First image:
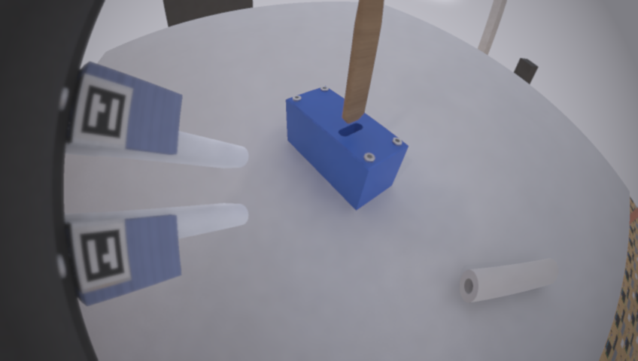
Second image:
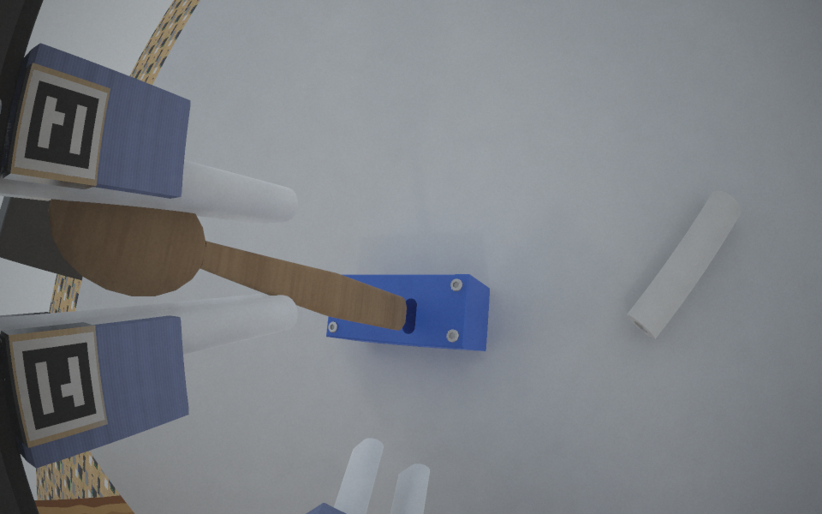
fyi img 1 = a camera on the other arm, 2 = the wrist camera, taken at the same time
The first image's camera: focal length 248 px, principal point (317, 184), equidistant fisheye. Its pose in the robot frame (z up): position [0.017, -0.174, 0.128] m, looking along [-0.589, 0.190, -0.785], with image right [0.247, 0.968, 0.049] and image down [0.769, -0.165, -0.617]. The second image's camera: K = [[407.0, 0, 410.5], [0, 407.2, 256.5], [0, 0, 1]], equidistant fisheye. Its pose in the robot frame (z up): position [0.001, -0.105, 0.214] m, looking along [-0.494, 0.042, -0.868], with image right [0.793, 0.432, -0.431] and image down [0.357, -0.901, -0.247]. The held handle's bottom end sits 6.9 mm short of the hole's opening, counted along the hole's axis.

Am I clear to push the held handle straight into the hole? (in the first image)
Yes. It's lined up and straight, so push it straight in.
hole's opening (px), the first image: (350, 129)
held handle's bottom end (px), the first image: (352, 120)
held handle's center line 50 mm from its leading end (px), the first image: (366, 35)
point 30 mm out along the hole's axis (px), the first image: (358, 84)
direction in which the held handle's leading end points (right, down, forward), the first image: [-0.05, 0.62, 0.79]
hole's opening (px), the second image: (409, 316)
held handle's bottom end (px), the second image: (403, 314)
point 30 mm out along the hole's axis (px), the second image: (378, 307)
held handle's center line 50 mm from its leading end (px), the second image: (341, 297)
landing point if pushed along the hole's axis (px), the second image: (409, 316)
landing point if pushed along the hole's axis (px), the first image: (350, 129)
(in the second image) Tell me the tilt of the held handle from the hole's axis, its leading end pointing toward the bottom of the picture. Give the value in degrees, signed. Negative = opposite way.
0
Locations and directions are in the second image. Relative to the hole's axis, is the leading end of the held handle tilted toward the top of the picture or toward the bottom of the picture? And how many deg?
0°
